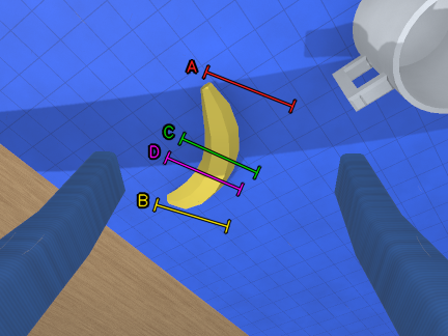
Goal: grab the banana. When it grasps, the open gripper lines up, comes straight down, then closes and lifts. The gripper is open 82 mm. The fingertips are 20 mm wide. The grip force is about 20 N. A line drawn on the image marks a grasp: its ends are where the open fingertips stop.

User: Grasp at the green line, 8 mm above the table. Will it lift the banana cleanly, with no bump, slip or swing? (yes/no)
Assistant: yes
